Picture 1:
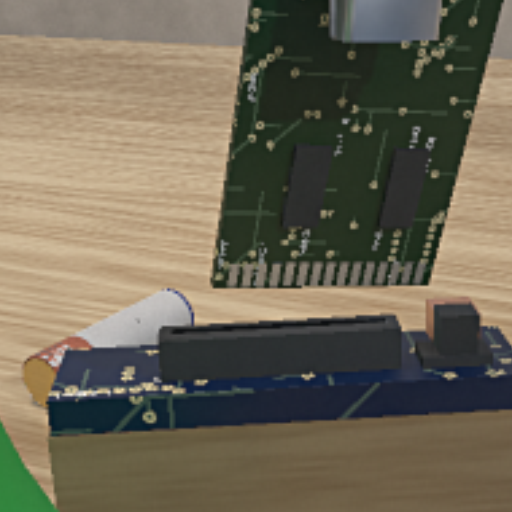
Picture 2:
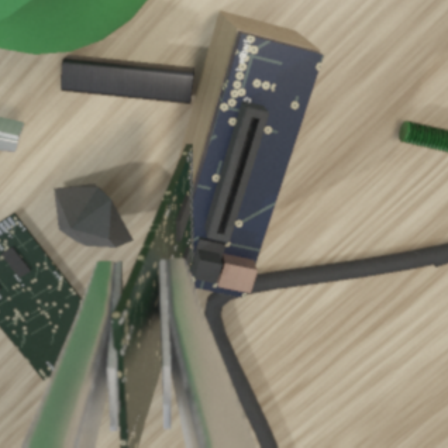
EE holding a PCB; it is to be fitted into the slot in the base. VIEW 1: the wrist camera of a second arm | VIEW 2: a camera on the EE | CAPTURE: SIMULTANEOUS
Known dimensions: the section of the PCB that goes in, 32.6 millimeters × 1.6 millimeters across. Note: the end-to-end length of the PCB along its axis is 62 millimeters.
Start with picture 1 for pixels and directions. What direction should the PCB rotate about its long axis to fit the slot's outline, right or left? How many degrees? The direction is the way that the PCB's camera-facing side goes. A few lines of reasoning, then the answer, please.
Across its tip, its midline runs from [211, 286] to [426, 283]
Matched to the slot, that would run from [207, 271] to [434, 298]
So it's rolled about 15° right
=> left, 15 deg

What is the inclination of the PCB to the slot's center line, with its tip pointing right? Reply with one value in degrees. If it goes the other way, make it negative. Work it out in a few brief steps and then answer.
Tip at [322, 285]
30 mm back along its center line: [364, 78]
If it were straight, that would be at [316, 65]
The difference has a component of 45.6 px right
At about 7.77 px/mm, that's 45.6 / 7.77 = 5.9 mm
Its rear end leans asin(5.9 / 30) = 11° that way, so its tip points left
=> -11

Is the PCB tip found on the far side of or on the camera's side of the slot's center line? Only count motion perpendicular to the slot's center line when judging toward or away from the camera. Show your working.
Picture 1: tip at [322, 285], slot at [278, 325]
Picture 2: tip at [190, 203], slot at [237, 177]
Let g be the gap along the axis, d the offset away from picture 1's camera, and s the offset to the right in picture 1
s ≈ 6.7 mm
In picture 1 it looks 5.5 mm out along the axis: 0.95 g + 0.32 d - 0.01 s = 5.5
In picture 2 it looks -13.2 mm across the axis (right is positive): 0.76 d - 0.65 s = -13.2
Solving: g = 9.8 mm, d = -11.6 mm
=> camera's side

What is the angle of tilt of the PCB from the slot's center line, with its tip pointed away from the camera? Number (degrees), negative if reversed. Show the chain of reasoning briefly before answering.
If it were straight, the PCB would be seen about 73° from end-on
It's seen about 62° from end-on
Its rear end leans 73 - 62 = 11° towards the camera, so its tip points away from the camera
=> 11

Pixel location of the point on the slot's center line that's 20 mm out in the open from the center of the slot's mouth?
[273, 197]

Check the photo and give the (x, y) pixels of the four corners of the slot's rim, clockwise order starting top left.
[171, 329], [384, 317], [386, 322], [170, 334]

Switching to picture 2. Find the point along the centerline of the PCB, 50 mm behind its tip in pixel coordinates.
[139, 348]

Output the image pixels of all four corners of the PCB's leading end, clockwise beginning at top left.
[186, 142], [193, 143], [193, 259], [187, 258]

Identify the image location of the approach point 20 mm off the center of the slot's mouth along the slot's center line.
[250, 209]

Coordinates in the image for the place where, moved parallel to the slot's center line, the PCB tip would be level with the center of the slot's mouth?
[187, 188]

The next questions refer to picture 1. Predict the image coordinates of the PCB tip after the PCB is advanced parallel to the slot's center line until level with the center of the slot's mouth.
[324, 350]
